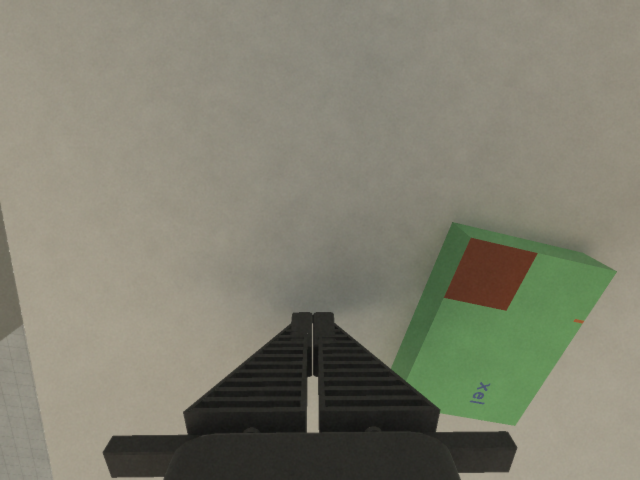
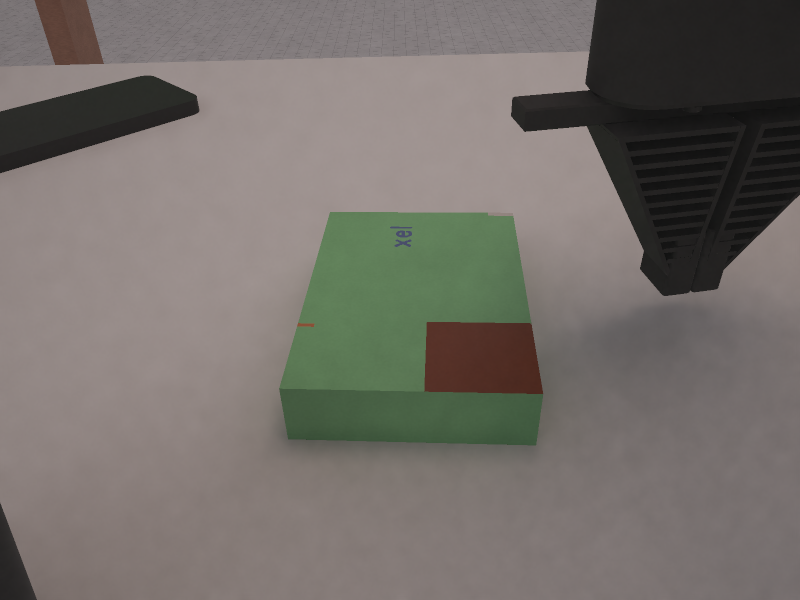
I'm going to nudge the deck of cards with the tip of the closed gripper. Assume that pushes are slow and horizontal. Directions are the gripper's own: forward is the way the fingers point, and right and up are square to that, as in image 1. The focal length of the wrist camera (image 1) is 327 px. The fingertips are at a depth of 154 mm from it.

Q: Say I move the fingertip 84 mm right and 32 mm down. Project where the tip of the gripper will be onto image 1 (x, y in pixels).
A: (477, 377)

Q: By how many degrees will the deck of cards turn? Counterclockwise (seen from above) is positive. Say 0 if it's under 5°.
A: 41

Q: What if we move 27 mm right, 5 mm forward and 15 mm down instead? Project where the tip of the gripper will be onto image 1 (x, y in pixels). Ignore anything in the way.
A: (367, 345)
